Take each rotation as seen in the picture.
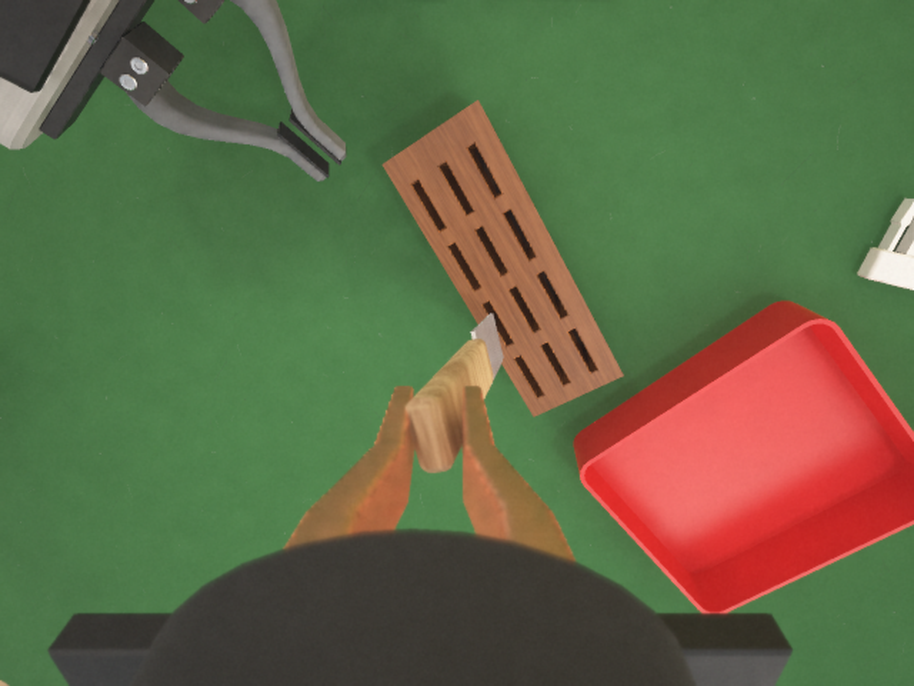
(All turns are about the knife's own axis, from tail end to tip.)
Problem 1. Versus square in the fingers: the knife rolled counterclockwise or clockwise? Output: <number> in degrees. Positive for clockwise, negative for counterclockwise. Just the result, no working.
-14
